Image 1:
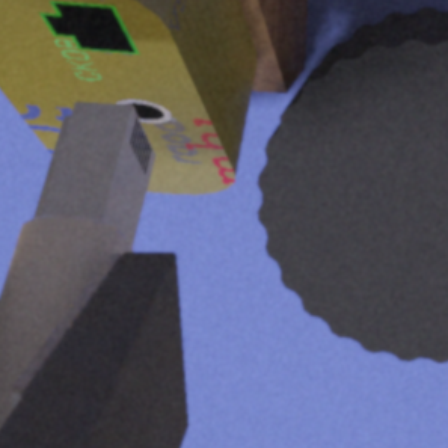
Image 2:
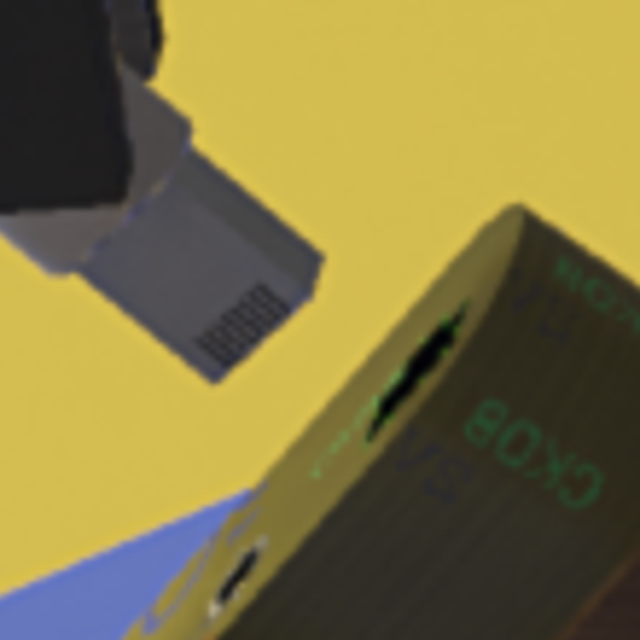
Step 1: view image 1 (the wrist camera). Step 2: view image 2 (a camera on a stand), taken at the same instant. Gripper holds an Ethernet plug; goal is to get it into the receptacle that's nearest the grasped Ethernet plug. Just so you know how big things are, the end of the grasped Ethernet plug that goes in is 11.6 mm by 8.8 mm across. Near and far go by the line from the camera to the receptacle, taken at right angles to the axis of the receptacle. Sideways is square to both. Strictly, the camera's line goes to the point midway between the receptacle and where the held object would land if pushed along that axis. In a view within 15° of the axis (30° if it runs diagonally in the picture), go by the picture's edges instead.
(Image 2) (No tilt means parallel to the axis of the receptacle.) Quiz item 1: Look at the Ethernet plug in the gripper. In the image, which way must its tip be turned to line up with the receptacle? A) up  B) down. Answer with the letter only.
A

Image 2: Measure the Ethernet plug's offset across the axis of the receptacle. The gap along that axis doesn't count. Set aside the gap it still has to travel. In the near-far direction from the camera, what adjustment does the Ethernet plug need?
Move it farther from the camera.

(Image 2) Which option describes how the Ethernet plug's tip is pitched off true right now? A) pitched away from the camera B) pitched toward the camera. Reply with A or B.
A

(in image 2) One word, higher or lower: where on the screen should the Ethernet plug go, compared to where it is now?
higher

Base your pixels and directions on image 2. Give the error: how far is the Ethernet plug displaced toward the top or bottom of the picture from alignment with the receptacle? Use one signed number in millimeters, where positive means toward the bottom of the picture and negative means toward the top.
+2.9 mm
